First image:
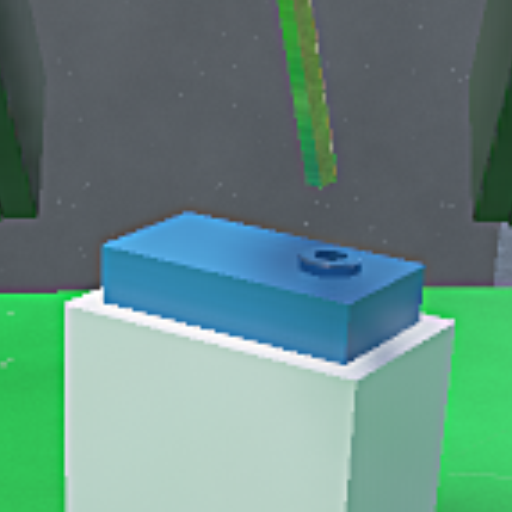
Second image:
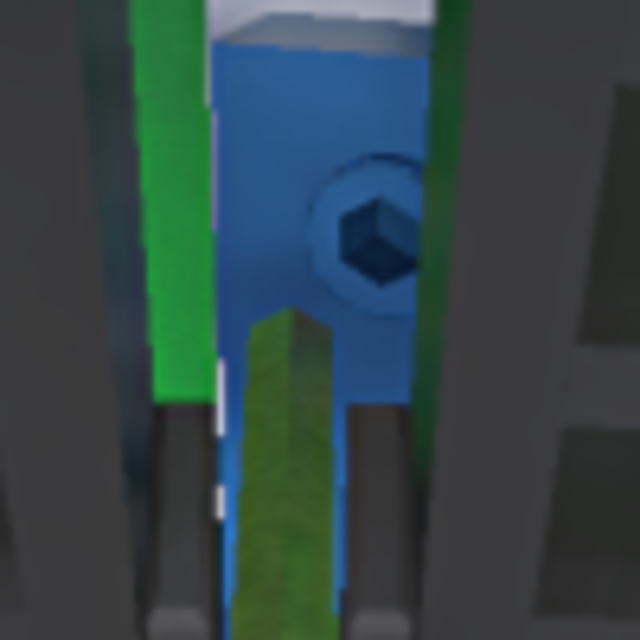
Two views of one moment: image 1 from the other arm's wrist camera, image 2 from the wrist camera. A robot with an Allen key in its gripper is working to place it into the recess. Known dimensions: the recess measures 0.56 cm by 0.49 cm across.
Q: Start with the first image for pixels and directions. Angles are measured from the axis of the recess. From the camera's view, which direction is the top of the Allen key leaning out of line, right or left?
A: Left
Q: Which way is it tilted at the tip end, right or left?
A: right
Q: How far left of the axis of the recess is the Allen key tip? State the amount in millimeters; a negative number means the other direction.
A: +2
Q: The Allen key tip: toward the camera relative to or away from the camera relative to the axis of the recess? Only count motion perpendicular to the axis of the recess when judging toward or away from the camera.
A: away
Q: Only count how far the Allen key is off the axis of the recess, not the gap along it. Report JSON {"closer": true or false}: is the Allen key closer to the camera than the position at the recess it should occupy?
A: {"closer": false}
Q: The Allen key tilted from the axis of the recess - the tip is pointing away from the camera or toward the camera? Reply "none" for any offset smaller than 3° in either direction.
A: away
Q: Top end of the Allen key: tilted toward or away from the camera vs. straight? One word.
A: toward
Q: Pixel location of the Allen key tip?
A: (321, 179)
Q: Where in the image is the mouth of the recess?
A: (330, 255)
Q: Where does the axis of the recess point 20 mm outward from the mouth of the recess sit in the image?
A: (340, 121)
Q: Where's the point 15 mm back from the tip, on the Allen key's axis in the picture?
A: (308, 88)
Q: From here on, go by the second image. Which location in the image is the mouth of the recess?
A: (380, 242)
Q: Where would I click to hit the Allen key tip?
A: (290, 347)
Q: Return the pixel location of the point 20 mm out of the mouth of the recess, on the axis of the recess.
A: (246, 348)
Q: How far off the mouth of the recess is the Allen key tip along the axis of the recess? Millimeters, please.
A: 11 mm
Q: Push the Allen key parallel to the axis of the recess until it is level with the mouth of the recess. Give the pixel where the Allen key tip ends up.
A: (359, 290)
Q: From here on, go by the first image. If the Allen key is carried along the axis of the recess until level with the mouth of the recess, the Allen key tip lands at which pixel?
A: (317, 249)
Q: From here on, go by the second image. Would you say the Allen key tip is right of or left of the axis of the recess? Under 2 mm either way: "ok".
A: ok
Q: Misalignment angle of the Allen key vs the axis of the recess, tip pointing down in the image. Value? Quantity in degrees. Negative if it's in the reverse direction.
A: -0.7
